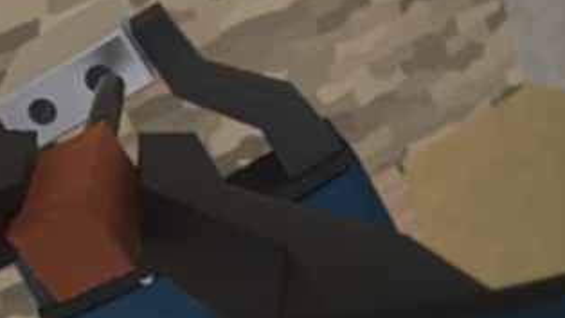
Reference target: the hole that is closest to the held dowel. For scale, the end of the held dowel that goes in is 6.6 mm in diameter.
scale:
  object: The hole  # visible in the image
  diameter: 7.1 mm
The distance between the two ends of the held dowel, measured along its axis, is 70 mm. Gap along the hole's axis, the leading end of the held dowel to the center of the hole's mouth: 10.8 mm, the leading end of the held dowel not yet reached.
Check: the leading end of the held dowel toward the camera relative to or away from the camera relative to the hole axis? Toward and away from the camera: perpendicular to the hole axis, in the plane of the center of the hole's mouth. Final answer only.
toward

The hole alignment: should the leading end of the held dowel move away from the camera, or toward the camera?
away

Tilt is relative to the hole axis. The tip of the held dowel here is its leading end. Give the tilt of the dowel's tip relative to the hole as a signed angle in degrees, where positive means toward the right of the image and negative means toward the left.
+4°

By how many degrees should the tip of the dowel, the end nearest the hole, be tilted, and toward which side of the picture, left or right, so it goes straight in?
4° to the left

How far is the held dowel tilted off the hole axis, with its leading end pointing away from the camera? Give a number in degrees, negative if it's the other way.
0
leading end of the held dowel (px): [111, 87]
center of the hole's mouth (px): [99, 79]
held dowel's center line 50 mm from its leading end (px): [87, 188]
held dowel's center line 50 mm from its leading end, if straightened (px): [108, 190]
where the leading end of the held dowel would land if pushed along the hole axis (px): [112, 72]
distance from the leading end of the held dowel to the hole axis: 3 mm
